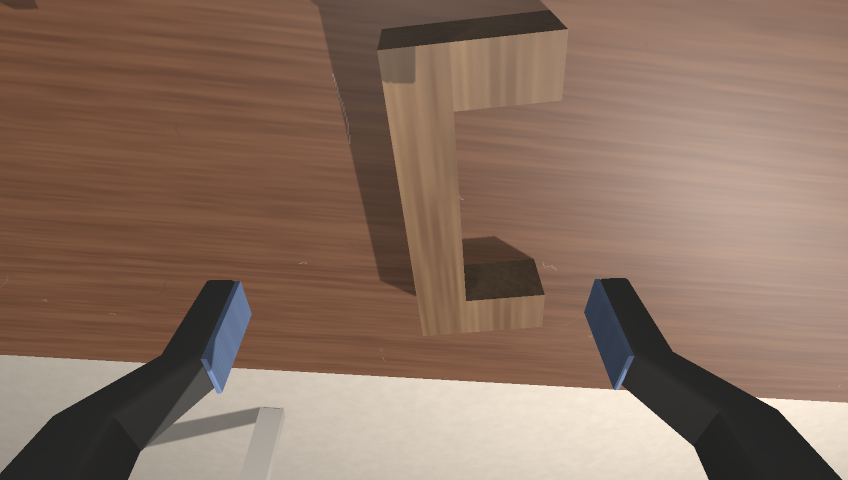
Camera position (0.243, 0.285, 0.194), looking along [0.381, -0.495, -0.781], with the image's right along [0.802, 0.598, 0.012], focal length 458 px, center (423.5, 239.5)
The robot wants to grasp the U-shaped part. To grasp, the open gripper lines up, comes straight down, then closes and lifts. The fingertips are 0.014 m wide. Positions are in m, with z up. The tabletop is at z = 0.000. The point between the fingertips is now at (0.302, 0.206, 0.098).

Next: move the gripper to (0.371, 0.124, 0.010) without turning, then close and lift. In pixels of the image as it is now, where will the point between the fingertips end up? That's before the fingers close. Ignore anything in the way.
(430, 315)

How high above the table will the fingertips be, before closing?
0.010 m

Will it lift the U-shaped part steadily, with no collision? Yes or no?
No

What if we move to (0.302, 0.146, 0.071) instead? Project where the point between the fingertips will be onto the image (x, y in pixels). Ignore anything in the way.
(331, 331)

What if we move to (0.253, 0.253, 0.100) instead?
(363, 68)

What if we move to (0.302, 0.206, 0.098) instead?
(418, 296)

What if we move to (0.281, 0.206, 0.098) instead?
(358, 265)

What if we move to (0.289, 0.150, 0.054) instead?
(317, 283)

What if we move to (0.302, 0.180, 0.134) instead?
(362, 450)

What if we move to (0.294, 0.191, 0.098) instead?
(369, 313)

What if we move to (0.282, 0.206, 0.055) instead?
(373, 186)
